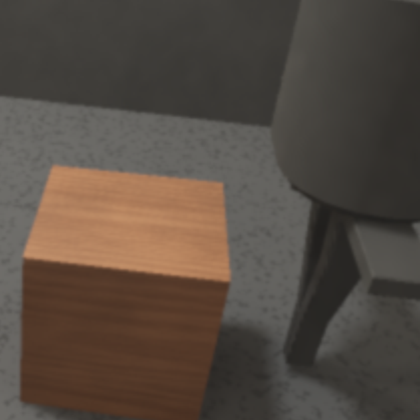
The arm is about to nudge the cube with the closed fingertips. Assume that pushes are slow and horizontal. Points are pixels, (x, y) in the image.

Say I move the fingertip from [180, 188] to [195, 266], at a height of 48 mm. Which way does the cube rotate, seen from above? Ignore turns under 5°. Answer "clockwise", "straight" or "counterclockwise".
clockwise
